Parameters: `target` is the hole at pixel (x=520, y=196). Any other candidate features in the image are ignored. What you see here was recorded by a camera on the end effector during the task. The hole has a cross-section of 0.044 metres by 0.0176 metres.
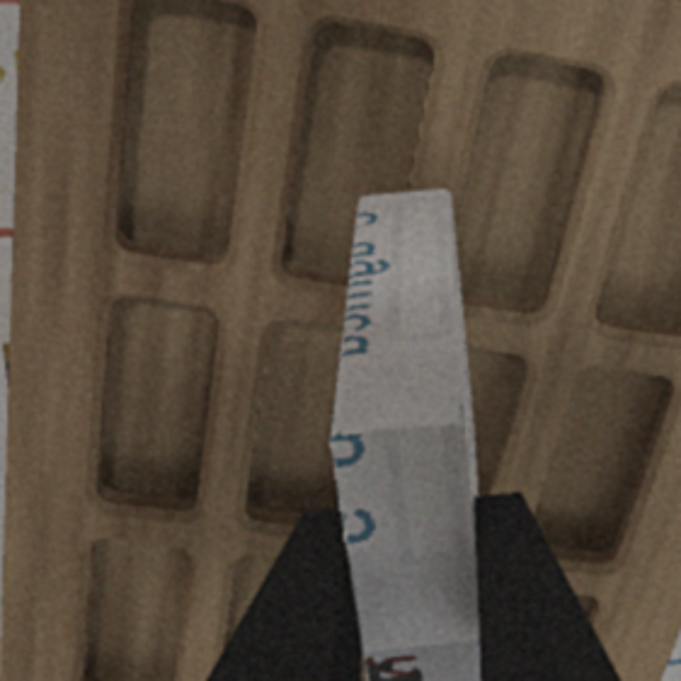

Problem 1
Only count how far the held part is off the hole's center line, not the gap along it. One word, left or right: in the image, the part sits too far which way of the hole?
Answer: left

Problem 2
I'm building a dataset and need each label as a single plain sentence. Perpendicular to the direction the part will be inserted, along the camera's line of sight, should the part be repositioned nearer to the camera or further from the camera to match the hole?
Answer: It should be repositioned nearer to the camera.

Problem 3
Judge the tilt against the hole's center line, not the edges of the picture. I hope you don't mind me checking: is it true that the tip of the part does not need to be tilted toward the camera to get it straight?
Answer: No

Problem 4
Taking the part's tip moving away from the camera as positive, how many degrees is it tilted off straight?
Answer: 5°

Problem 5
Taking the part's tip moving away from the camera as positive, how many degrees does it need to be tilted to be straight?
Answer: -5°

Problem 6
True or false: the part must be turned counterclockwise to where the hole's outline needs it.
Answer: False

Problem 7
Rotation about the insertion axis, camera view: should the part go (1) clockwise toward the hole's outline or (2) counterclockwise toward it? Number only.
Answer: 1

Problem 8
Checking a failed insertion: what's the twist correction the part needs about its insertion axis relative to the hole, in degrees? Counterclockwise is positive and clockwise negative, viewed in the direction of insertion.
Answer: -16°
